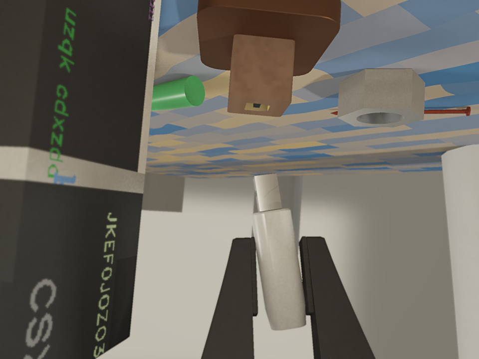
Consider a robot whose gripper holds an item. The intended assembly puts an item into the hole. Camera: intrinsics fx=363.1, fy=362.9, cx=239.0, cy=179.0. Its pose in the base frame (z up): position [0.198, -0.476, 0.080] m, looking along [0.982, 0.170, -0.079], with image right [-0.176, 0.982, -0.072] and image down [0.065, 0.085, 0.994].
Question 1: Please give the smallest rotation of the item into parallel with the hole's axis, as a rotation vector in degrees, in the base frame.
[12, 6, 0]
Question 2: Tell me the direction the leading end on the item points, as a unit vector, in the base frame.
[0.10, -0.20, -0.97]
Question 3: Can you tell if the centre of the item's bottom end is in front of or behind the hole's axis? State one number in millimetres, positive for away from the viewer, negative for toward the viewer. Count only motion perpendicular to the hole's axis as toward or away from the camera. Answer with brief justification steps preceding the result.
Leading end at (264, 175), hole at (257, 107)
Gap along the axis ≈ 22.9 mm
Pushed straight in, it lands at (269, 108)
Its miss has a component of 0.4 px away from the viewer
Scale that way ≈ 0.83 px/mm
Offset = 0.4 / 0.83 = 0.5 mm
Final answer: 0.5
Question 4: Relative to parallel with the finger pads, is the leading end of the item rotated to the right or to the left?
Left
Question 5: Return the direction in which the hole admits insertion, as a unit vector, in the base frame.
[0.00, 0.00, -1.00]
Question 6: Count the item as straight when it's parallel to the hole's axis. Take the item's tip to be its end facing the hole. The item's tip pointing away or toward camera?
away
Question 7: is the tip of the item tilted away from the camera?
yes
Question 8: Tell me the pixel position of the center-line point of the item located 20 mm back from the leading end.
(274, 235)
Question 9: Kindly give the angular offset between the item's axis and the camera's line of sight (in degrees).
82
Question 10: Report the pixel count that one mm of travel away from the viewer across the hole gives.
0.8
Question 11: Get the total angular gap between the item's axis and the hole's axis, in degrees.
13
